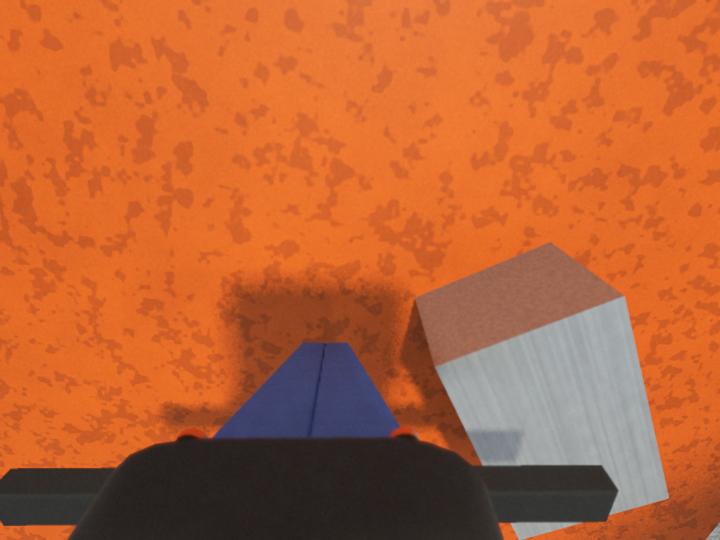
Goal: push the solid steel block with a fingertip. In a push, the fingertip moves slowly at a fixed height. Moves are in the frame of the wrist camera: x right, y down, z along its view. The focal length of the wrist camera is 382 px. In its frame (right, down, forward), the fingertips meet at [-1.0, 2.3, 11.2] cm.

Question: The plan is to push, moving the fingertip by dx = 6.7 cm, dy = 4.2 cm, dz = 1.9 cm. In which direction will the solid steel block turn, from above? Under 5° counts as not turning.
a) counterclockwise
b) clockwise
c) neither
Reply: a

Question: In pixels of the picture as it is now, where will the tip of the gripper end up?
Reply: [528, 458]

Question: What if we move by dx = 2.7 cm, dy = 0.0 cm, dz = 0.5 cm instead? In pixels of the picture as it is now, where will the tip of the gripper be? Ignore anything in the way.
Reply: [415, 344]

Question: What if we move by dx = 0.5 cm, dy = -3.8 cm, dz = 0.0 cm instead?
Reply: [341, 216]
